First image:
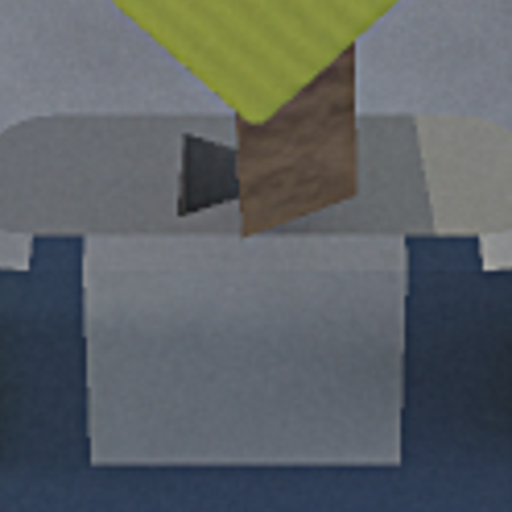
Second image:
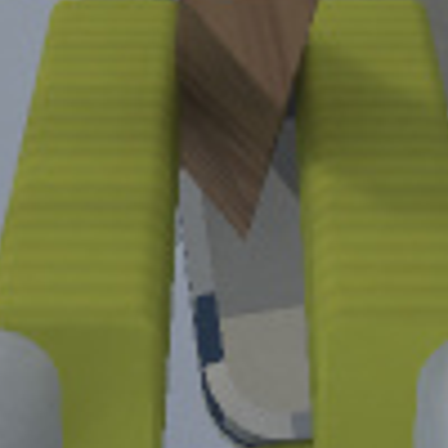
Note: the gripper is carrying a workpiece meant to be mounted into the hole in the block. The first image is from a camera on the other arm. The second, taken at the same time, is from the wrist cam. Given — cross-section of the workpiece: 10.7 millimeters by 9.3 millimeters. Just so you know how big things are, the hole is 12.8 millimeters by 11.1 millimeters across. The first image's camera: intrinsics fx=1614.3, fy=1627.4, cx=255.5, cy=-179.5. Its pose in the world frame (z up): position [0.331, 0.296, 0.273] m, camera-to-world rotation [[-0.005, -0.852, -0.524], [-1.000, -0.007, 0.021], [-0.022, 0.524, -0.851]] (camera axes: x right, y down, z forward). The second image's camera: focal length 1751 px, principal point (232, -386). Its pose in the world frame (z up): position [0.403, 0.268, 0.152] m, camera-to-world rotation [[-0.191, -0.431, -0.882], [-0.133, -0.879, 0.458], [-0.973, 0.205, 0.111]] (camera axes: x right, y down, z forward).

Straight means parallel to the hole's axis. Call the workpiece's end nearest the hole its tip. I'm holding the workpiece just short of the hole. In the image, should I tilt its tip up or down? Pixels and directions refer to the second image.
Up
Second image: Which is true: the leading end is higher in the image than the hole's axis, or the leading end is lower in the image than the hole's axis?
Lower
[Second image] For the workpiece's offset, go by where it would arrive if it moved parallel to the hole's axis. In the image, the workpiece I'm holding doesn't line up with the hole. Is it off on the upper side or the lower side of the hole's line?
lower
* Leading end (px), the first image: (279, 199)
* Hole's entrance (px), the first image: (225, 173)
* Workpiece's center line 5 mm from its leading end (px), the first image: (277, 142)
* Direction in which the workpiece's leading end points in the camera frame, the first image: [0.04, 0.95, 0.30]
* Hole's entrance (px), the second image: (284, 118)
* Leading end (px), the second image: (231, 173)
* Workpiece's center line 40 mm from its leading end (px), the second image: (257, 48)
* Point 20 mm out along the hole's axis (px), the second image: (294, 68)
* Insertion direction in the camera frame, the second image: [-0.02, 0.46, 0.89]
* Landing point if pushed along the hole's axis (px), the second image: (231, 175)
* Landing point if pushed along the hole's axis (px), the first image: (279, 212)
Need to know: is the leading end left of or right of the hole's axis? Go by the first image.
Right
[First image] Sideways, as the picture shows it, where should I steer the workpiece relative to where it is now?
Further left
